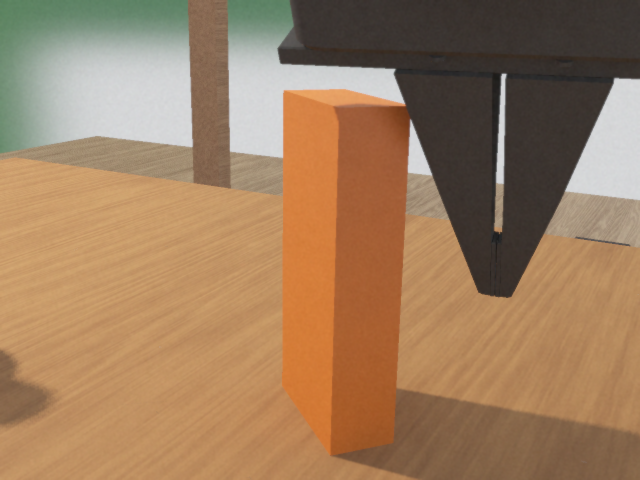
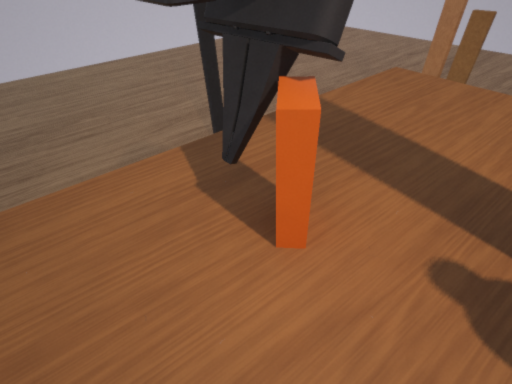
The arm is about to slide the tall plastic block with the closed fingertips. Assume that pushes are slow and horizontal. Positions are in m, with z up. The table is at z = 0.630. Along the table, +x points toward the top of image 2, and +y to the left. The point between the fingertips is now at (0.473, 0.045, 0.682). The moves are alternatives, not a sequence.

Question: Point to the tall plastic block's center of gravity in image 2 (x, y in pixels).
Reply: (293, 169)

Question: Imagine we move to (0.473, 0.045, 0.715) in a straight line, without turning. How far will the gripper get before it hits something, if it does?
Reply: All the way

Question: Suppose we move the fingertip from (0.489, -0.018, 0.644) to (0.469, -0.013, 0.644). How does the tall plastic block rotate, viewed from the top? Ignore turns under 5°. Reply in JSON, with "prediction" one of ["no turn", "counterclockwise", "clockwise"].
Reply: {"prediction": "no turn"}

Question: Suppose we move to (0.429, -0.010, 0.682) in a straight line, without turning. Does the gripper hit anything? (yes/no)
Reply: yes

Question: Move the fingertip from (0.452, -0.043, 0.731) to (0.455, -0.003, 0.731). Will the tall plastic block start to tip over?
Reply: Yes.

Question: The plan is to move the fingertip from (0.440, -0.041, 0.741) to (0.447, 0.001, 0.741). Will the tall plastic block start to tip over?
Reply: Yes

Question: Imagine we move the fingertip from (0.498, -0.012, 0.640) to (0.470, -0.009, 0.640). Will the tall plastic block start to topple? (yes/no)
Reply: no

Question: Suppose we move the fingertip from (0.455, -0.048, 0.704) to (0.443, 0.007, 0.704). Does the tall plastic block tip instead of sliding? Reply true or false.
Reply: true
